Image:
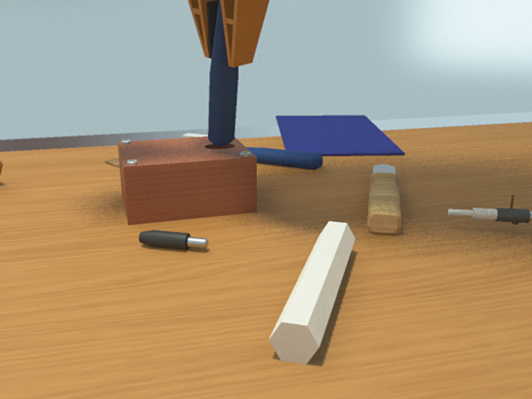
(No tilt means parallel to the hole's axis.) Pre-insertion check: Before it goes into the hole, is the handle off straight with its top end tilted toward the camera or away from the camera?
Its top end is tilted 23° toward the camera.
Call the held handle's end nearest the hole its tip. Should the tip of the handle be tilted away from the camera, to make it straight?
No
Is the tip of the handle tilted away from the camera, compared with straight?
Yes
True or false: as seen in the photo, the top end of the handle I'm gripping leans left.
False
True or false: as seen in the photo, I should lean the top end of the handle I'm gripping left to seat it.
True
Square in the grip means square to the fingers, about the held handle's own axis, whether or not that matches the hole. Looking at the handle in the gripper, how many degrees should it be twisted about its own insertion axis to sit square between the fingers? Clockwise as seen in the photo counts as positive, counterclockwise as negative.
-24°
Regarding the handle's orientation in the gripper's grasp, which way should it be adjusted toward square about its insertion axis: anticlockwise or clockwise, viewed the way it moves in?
Anticlockwise
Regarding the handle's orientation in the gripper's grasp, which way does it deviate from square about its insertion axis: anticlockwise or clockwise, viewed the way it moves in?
Clockwise
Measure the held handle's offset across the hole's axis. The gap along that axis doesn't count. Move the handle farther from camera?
Yes
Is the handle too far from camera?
No
